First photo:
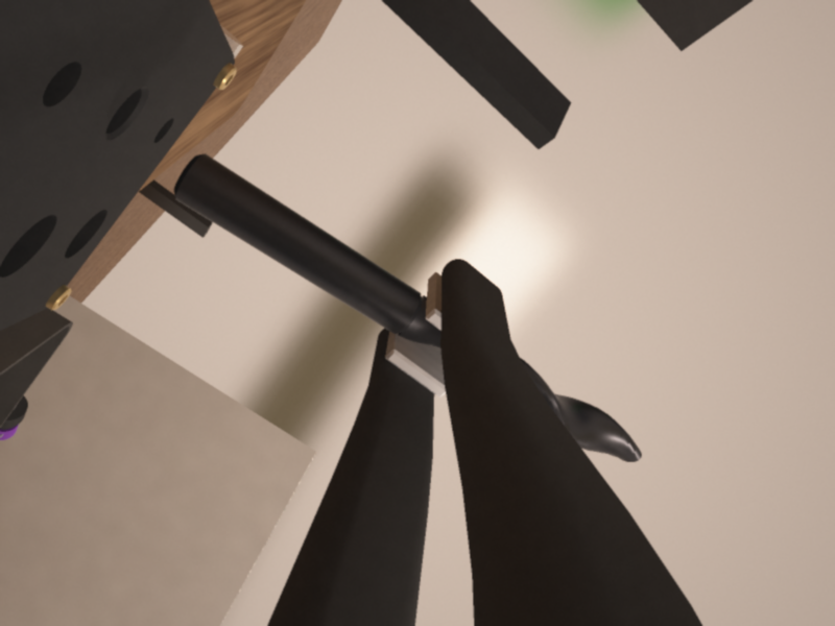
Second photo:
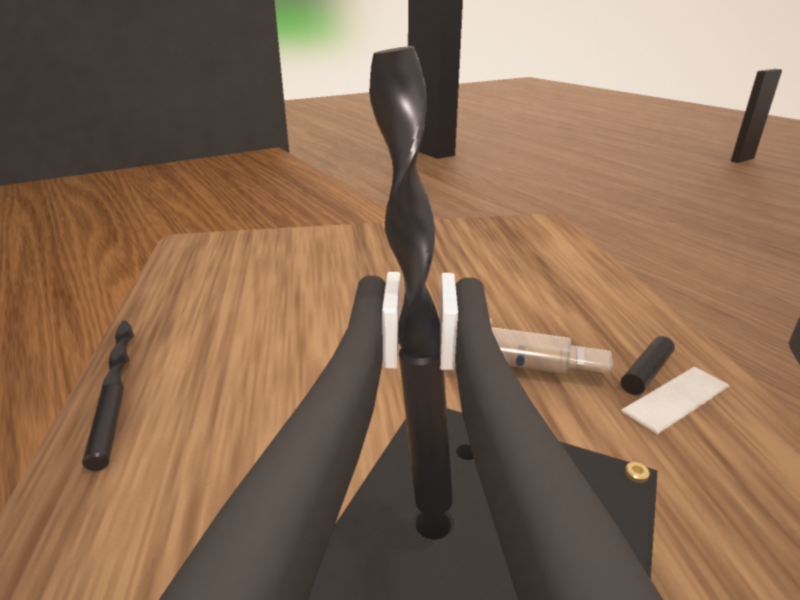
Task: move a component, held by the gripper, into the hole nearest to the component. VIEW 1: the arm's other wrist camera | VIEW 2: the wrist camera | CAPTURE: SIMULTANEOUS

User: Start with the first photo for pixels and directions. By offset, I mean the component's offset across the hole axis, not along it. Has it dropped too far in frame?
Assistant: Yes

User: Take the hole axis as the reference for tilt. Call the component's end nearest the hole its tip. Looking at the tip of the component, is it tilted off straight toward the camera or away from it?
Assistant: Away

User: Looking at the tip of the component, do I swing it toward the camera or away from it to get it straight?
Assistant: Toward

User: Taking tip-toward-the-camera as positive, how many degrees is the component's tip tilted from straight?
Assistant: -2 degrees

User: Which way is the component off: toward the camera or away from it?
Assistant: Toward the camera, 4.4 mm.

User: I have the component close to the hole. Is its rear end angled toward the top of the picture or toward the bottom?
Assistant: Top
